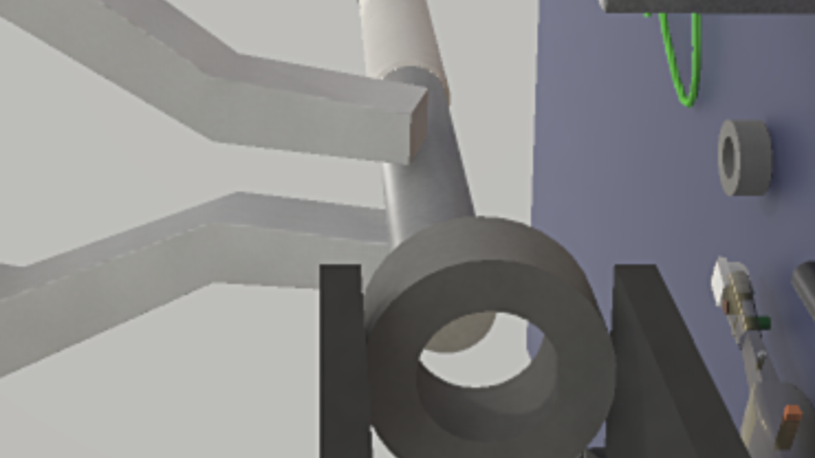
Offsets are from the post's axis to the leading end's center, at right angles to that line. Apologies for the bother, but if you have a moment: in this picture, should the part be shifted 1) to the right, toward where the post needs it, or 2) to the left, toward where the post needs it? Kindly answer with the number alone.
2

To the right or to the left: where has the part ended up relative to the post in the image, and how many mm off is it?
To the right, 2 mm

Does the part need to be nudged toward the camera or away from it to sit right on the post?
Away from it
